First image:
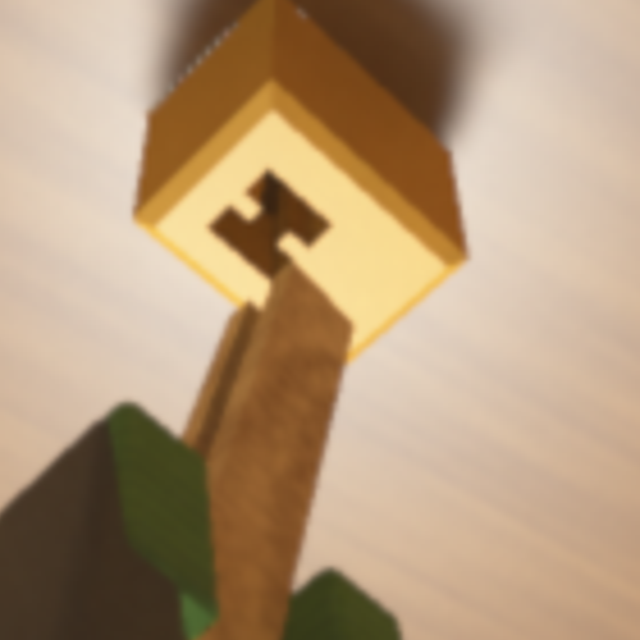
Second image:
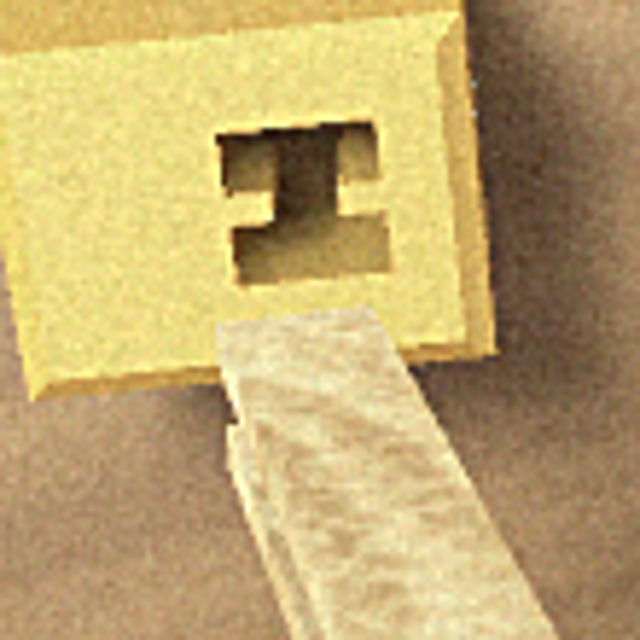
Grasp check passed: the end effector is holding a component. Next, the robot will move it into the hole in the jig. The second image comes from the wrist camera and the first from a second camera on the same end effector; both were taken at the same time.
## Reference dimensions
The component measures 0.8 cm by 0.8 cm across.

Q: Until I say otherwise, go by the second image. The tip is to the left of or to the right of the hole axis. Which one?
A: Right

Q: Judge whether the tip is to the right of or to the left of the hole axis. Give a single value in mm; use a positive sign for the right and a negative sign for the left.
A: 0.8

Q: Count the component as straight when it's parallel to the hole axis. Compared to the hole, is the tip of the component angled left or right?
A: Left.

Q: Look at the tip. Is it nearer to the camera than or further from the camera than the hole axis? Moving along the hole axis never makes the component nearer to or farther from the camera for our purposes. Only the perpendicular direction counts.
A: Further

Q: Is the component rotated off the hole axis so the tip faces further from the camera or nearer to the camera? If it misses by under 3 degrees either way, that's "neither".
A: neither

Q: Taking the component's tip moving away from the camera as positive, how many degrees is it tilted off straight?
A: 2°

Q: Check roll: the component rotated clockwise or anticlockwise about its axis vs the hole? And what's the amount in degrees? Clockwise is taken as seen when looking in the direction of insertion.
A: Clockwise, 2 degrees

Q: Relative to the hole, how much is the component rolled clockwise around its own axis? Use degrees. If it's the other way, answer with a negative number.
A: 2
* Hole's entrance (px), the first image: (269, 226)
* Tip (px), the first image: (292, 319)
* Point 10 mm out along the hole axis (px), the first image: (268, 275)
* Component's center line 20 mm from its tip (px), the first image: (261, 416)
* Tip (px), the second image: (299, 387)
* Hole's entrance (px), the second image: (305, 203)
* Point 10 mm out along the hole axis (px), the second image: (299, 256)
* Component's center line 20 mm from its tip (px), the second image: (364, 528)
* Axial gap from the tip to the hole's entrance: 22.2 mm
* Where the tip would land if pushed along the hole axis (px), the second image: (313, 257)
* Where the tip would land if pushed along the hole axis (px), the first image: (291, 205)

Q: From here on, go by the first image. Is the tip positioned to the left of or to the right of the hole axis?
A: Right
